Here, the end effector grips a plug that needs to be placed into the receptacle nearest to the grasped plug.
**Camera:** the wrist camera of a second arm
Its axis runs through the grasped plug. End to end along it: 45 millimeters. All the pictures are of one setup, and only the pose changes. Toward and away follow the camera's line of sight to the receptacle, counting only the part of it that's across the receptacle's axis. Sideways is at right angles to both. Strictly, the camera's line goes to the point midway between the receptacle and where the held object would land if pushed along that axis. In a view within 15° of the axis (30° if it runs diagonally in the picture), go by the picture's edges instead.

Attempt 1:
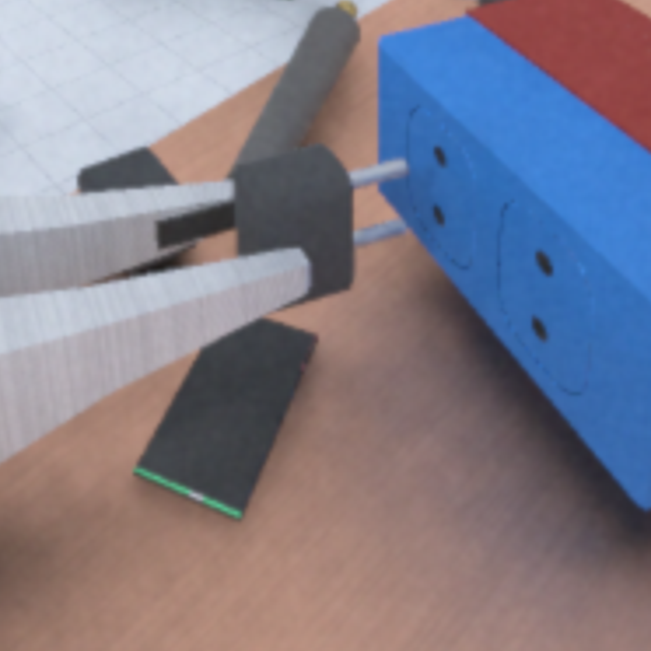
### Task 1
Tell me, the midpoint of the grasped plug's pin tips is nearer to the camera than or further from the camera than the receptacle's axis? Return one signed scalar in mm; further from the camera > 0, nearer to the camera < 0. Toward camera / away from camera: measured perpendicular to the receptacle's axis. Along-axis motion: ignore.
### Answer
0.0

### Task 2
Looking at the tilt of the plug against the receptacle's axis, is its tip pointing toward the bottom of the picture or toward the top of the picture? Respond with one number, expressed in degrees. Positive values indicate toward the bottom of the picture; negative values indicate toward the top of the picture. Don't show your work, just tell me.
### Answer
0
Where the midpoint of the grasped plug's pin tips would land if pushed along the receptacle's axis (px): (439, 186)
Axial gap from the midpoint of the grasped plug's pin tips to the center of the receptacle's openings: 10.4 mm

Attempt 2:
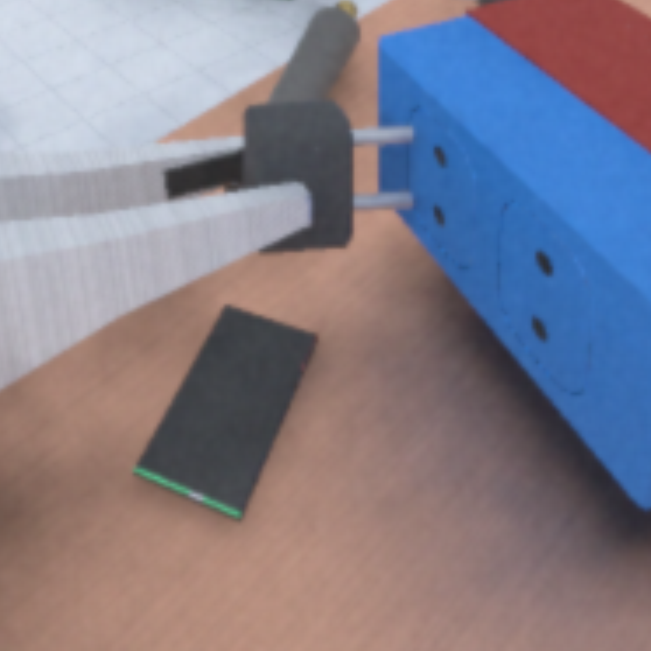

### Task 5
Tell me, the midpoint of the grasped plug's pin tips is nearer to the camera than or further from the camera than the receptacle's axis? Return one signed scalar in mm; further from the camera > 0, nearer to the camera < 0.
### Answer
4.3

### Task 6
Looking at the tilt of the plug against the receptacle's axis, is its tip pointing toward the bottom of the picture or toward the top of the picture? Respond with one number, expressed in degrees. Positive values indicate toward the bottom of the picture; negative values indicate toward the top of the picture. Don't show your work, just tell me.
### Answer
10
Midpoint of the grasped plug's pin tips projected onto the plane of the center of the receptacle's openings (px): (423, 163)
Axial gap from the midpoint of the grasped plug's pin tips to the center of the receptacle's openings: 3.6 mm

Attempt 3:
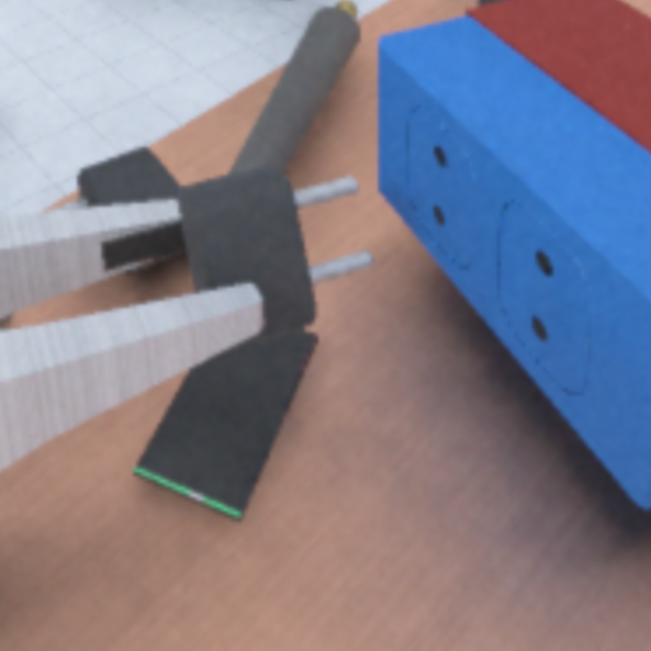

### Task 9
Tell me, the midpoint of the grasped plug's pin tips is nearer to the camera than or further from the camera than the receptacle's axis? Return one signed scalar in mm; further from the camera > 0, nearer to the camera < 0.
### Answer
-3.8

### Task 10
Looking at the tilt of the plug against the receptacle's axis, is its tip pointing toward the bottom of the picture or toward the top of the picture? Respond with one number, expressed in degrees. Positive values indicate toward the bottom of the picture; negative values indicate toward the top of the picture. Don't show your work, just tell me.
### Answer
0
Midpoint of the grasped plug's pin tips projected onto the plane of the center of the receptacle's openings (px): (450, 196)
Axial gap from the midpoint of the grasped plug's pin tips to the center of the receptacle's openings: 25.4 mm

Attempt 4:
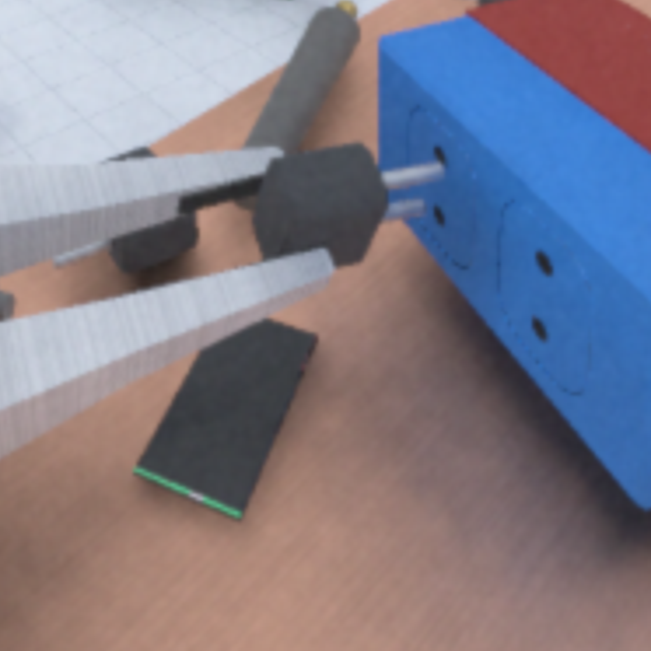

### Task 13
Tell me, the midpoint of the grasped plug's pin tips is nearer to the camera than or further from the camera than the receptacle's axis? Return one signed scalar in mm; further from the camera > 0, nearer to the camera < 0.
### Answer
-5.0

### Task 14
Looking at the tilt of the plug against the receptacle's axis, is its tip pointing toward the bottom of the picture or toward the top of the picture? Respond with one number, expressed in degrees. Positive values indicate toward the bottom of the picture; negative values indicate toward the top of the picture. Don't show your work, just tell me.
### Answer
4
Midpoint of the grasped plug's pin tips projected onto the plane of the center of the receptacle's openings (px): (447, 184)
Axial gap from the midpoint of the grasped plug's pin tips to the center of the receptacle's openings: 4.6 mm

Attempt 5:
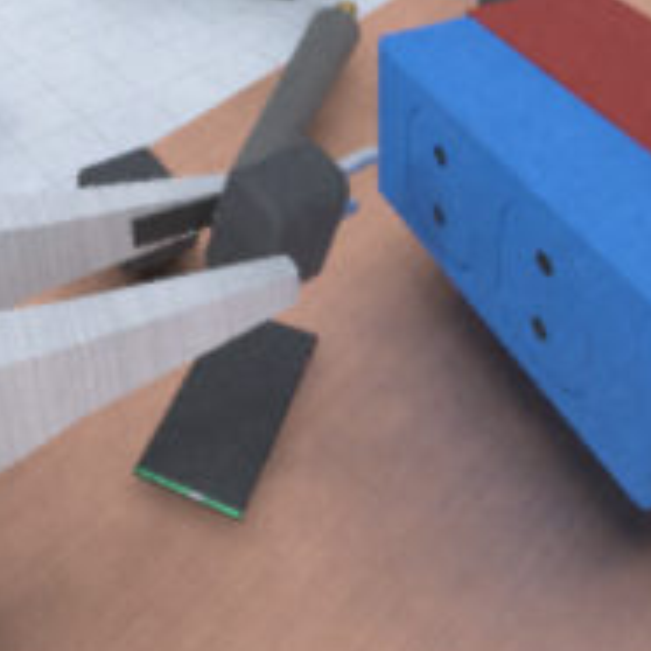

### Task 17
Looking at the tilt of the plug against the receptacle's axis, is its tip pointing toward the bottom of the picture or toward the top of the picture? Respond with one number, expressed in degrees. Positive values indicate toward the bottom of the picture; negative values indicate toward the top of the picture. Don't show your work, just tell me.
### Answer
-9
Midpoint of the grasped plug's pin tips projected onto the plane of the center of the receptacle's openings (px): (433, 160)
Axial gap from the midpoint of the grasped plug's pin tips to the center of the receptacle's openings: 20.4 mm

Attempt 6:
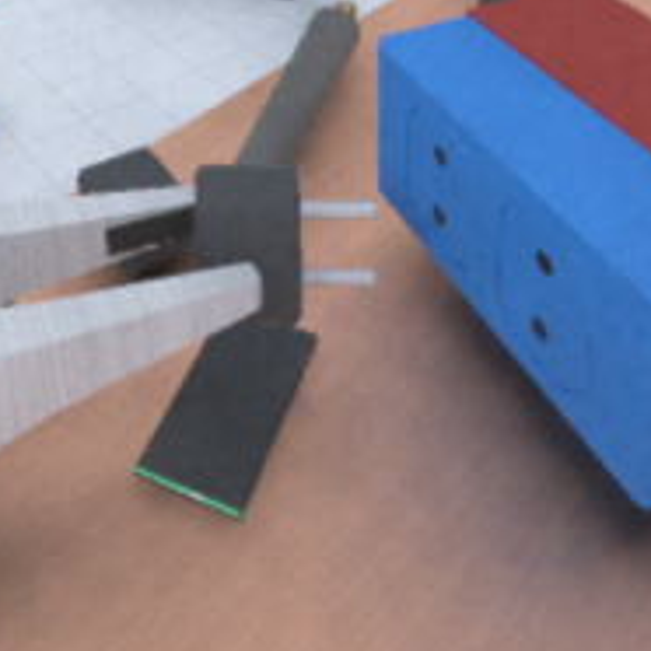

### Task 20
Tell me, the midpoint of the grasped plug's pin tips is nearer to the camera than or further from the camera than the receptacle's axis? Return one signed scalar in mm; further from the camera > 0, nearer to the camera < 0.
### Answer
-7.9

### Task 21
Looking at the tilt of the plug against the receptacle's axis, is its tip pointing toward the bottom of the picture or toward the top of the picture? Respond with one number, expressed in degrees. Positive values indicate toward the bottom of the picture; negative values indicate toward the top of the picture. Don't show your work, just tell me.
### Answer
15
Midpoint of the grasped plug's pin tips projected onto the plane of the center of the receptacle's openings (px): (466, 218)
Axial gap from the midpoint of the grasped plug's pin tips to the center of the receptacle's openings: 25.4 mm

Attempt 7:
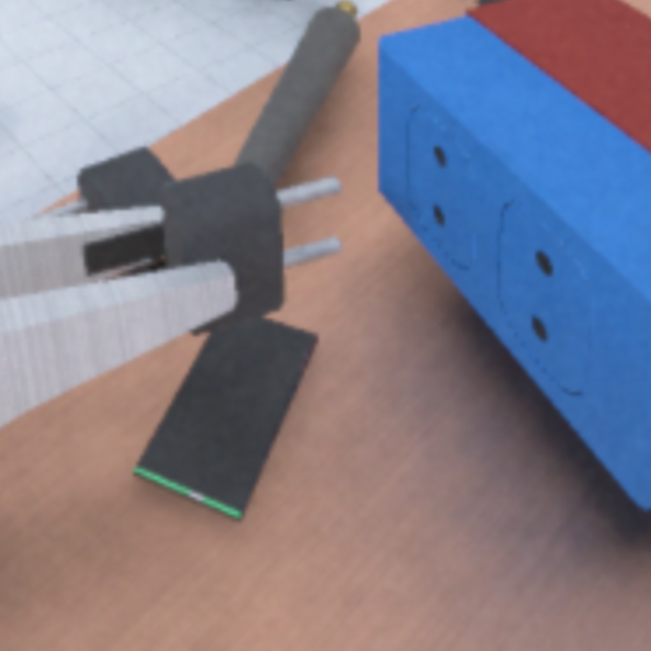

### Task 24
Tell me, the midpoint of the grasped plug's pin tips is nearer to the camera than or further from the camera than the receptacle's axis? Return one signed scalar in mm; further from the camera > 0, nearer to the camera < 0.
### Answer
-0.1

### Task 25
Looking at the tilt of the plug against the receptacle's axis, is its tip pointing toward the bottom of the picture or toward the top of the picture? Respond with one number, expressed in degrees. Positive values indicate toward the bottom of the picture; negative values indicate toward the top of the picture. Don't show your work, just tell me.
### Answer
0
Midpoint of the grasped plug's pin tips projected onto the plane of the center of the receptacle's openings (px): (439, 186)
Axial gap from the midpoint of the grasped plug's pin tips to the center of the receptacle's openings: 29.7 mm

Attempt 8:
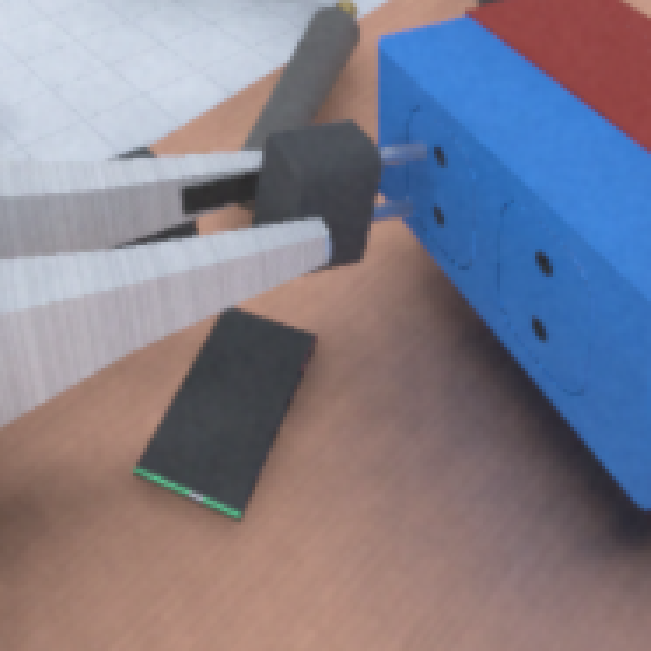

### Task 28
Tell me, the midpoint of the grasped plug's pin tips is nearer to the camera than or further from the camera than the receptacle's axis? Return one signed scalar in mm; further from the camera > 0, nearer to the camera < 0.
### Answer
6.3

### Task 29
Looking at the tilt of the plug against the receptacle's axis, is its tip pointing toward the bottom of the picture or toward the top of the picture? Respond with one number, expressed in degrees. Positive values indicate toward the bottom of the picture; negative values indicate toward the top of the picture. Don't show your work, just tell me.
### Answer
4
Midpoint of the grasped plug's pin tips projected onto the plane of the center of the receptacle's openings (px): (425, 176)
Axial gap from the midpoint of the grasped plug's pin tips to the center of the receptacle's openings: 2.2 mm
